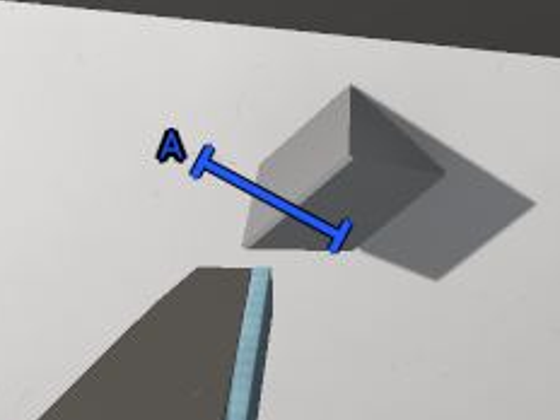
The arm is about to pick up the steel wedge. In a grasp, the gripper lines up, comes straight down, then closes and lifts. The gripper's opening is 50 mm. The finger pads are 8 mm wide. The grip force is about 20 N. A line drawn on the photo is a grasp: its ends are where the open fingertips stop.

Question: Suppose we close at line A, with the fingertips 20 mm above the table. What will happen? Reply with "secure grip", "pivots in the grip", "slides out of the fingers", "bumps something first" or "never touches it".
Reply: pivots in the grip
